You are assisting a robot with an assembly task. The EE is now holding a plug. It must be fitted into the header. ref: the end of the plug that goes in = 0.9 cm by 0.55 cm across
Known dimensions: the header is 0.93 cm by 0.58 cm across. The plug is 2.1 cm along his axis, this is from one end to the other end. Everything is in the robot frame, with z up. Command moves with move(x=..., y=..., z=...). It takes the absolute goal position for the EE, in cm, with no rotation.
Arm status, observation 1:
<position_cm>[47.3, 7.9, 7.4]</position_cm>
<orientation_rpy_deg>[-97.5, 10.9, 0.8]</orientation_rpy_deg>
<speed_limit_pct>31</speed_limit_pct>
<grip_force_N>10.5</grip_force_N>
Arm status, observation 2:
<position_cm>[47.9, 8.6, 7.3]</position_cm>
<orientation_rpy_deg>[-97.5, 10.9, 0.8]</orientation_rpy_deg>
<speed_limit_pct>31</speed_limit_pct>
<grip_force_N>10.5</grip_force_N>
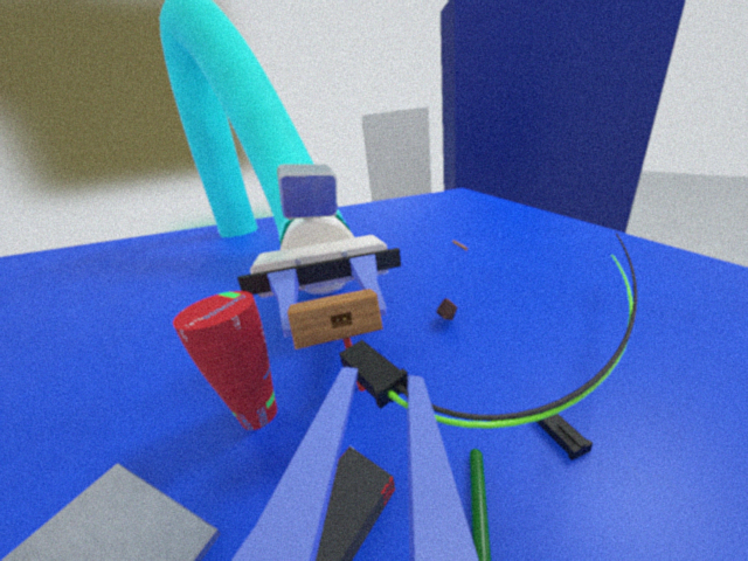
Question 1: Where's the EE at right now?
[47.9, 8.6, 7.3]
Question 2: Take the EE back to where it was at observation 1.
move(x=47.3, y=7.9, z=7.4)
